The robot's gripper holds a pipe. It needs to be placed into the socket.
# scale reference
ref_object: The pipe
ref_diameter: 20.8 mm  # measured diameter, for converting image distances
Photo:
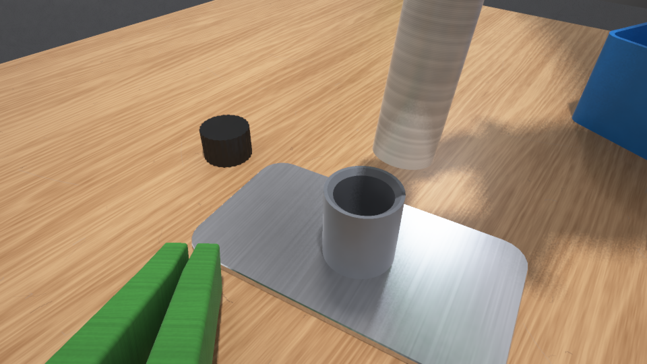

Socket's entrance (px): [364, 190]
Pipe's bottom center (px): [403, 152]
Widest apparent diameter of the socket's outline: 63 px
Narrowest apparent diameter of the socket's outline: 40 px
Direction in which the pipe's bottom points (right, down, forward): [-0.11, 0.81, 0.57]
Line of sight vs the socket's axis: 50.1 degrees
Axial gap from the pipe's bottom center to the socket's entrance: 12.1 mm
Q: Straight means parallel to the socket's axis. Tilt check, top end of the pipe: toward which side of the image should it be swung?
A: Left
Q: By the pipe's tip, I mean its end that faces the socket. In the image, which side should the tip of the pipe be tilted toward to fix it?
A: Right
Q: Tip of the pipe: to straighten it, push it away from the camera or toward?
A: Away
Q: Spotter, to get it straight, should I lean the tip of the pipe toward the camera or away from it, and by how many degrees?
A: Away from the camera, 4.7°
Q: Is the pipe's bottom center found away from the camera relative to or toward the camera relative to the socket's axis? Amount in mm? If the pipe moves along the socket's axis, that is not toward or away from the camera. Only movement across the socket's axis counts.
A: Away, 7.8 mm
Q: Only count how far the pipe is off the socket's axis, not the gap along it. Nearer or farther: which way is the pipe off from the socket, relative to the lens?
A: Farther
